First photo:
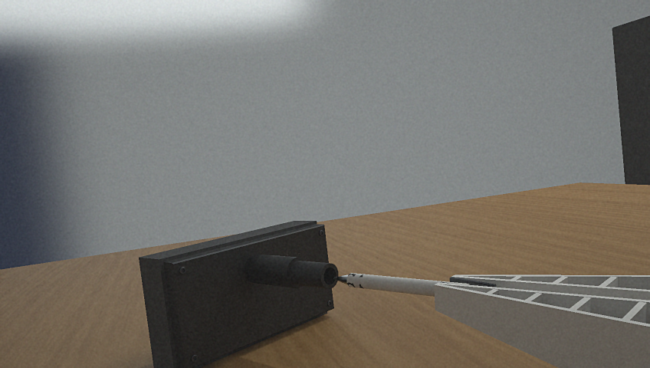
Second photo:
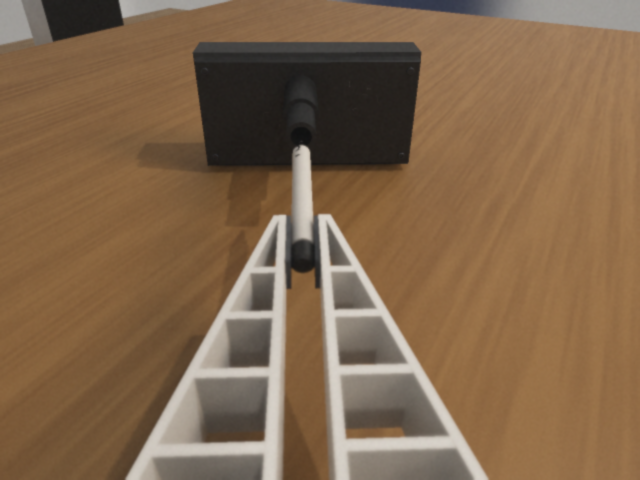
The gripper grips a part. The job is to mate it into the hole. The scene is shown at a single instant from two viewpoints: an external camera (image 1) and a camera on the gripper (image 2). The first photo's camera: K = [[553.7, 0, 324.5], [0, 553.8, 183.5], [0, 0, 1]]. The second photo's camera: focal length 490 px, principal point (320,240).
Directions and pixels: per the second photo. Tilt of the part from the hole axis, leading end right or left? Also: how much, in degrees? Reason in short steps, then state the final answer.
Leading end at (301,141)
50 mm back along its center line: (301,196)
If it were straight, that would be at (301,196)
The difference has a component of 0.0 px left
At about 2.72 px/mm, that's 0.0 / 2.72 = 0.0 mm
Its tail end leans asin(0.0 / 50) = 0° that way
Answer: 0 deg
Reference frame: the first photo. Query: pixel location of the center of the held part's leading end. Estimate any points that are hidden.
(333,278)
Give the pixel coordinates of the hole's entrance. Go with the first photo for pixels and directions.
(329,276)
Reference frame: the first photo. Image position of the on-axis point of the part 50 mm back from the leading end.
(408,285)
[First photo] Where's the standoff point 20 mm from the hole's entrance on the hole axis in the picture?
(357,278)
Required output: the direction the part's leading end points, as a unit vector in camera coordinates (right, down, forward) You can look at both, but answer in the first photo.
[-0.72, 0.04, 0.69]
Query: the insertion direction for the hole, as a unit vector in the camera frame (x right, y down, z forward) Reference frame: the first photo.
[-0.72, 0.04, 0.69]
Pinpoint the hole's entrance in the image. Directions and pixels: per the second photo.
(301,136)
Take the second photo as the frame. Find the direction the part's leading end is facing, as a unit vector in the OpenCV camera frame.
[-0.04, -0.57, 0.82]
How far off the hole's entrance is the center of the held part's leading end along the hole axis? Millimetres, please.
2.7 mm
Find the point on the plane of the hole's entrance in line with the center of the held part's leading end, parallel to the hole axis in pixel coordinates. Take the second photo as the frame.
(301,139)
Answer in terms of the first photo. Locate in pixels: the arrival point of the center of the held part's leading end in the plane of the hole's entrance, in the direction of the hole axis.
(330,277)
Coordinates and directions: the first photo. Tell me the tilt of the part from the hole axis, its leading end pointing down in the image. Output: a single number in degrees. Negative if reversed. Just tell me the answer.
0
